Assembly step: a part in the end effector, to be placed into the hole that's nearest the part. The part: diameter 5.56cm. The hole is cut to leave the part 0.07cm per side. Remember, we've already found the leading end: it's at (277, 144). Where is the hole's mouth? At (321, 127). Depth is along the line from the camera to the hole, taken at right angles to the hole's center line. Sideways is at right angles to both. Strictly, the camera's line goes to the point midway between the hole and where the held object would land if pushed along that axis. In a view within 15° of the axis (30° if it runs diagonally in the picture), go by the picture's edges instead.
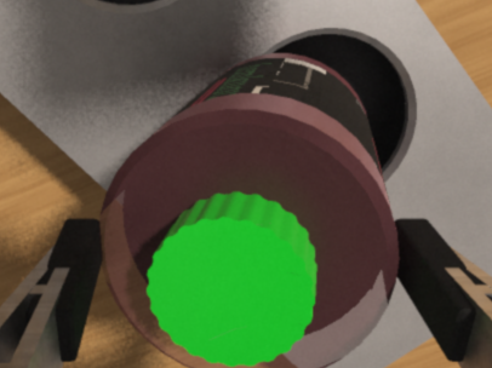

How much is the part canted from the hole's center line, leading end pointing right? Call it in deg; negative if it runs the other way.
9

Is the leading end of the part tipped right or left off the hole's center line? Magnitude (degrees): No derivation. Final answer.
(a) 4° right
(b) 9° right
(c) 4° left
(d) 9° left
b

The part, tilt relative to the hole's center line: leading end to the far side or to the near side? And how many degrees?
Far side, 10°

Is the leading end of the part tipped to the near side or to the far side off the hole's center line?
Far side
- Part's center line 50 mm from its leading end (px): (259, 198)
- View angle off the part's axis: 15°
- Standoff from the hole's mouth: 8.3 mm
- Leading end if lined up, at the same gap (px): (326, 134)
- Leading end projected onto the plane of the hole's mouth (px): (273, 136)
